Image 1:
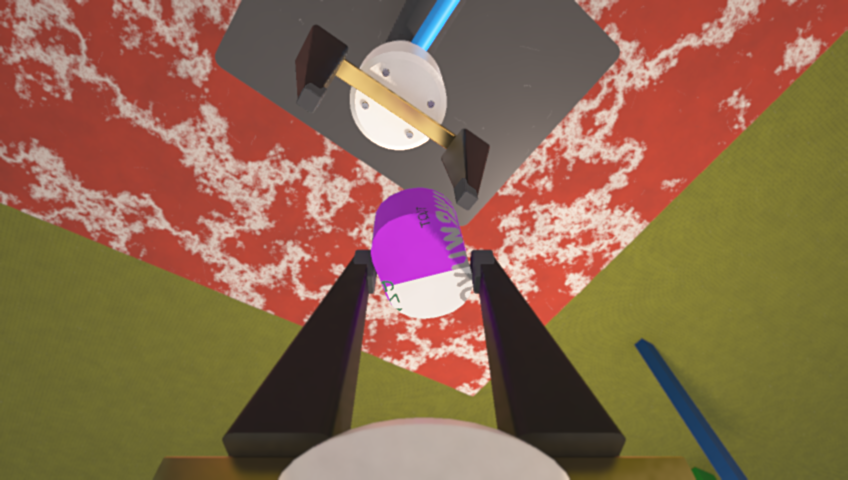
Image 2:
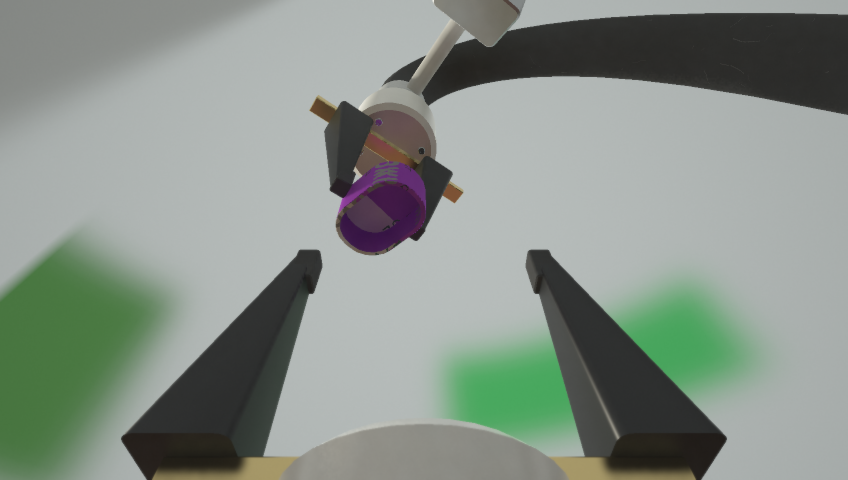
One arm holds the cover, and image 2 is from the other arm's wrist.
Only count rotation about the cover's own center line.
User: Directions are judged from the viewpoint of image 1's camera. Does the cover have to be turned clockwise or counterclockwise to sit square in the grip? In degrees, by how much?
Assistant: clockwise, 15°
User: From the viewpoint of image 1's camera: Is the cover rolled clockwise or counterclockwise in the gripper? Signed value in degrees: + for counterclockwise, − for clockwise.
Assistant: 15
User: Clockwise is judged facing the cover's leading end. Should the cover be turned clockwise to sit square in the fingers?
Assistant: no
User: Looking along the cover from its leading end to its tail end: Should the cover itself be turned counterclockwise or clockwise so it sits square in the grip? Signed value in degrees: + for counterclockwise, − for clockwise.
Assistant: 15
